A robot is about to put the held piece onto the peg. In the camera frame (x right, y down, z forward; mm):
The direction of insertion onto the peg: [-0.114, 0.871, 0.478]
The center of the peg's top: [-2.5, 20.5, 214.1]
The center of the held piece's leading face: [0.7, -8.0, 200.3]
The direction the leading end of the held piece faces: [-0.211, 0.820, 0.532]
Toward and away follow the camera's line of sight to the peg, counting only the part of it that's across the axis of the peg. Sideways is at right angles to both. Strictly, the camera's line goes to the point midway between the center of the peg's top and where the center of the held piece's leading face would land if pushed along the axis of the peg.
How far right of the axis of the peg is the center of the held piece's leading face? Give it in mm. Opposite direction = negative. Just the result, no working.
-0.5
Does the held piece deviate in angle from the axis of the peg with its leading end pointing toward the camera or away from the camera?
away
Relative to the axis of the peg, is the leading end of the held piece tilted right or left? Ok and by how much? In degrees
6 degrees left
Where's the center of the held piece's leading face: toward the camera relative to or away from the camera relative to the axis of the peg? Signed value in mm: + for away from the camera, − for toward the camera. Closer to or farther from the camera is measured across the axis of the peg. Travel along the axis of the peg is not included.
+1.6
